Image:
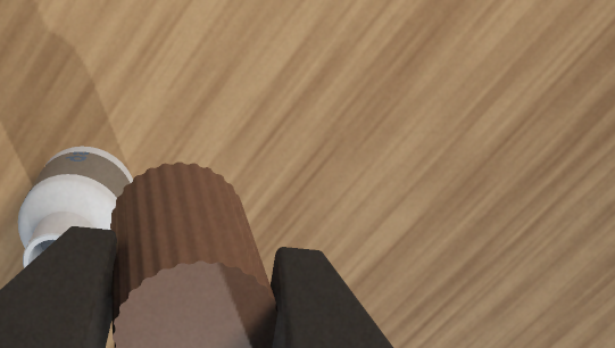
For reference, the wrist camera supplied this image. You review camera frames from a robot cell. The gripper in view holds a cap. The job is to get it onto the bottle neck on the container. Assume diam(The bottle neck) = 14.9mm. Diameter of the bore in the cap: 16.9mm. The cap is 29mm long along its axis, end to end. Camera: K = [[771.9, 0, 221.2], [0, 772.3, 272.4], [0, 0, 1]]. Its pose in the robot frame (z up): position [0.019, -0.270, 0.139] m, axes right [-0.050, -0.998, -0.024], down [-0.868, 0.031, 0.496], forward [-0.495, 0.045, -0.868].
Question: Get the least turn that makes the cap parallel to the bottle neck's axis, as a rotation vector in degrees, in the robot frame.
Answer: [-9, 2, 0]
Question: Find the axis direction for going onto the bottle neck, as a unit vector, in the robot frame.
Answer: [0.00, 0.00, -1.00]
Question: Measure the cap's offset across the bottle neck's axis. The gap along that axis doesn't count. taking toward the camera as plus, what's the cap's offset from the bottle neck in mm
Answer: +38.1 mm
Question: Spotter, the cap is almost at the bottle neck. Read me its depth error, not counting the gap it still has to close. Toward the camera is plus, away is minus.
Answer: +38.1 mm
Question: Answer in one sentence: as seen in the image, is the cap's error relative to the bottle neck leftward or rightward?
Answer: Its error is rightward.
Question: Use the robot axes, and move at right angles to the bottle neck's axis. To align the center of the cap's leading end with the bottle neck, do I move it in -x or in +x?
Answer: -x
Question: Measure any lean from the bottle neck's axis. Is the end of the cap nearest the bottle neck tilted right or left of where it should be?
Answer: left
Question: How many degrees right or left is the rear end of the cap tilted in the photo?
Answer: 9° right.
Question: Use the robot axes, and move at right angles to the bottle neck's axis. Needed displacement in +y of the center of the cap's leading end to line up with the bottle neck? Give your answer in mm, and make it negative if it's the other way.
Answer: +31.7
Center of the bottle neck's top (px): (56, 264)
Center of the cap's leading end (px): (178, 224)
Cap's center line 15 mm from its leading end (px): (187, 274)
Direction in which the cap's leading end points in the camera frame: [-0.13, -0.52, 0.85]
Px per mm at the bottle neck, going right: 4.7
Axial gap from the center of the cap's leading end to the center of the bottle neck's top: 39.7 mm
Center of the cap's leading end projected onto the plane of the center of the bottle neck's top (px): (192, 135)
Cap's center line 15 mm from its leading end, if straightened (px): (170, 272)
